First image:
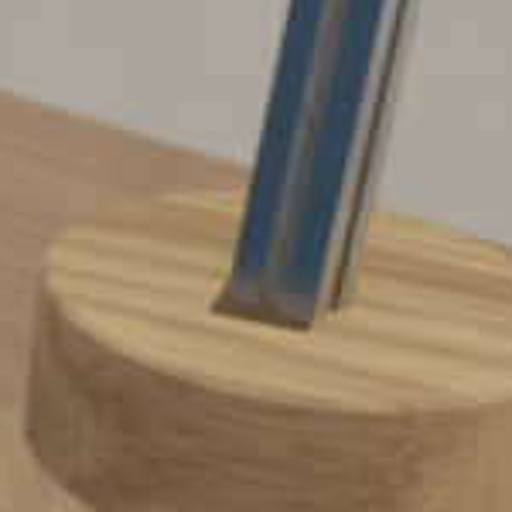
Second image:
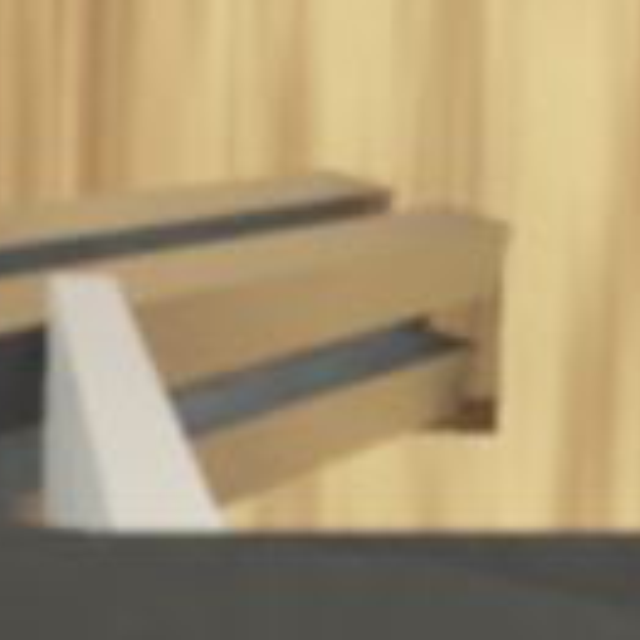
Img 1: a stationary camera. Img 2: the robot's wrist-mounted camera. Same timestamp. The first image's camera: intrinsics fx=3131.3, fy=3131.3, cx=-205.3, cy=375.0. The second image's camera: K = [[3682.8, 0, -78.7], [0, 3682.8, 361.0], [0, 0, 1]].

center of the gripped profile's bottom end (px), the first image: (288, 301)
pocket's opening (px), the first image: (267, 305)
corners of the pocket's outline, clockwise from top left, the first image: (229, 277), (326, 297), (306, 333), (206, 312)
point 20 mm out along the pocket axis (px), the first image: (285, 187)
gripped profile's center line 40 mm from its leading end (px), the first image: (343, 55)
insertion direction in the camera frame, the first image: [-0.08, 0.90, 0.42]
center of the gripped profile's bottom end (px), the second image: (393, 290)
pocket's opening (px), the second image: (398, 329)
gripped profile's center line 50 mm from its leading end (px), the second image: (206, 337)
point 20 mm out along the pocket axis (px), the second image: (372, 362)
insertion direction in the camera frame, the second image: [0.22, -0.13, 0.97]
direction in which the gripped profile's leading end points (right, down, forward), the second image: [0.36, -0.08, 0.93]
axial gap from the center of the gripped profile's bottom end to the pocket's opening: 1.3 mm
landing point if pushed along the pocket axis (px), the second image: (395, 288)
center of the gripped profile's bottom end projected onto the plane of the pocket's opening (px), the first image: (287, 308)
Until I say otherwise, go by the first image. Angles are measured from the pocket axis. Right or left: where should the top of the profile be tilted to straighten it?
left
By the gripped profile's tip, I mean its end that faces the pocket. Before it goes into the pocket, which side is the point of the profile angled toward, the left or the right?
It's angled toward the left.
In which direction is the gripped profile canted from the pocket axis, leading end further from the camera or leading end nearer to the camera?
nearer
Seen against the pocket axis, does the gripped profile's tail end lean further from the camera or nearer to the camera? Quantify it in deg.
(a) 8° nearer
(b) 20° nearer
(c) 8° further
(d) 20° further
c
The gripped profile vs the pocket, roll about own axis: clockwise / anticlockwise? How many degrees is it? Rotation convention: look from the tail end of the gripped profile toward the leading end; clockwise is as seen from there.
clockwise, 14°
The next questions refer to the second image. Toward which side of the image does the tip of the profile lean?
Right
